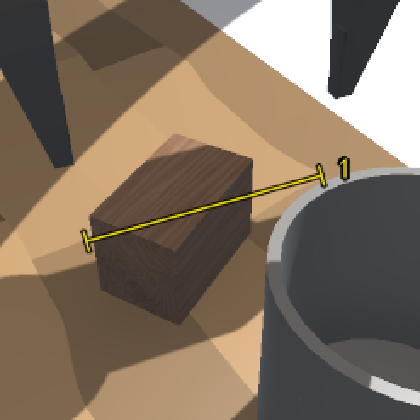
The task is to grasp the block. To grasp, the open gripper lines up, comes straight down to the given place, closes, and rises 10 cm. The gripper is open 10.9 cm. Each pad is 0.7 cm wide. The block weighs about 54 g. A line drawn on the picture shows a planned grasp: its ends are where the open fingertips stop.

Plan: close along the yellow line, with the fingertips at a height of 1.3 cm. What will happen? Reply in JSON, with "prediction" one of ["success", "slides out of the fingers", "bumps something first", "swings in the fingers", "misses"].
{"prediction": "slides out of the fingers"}
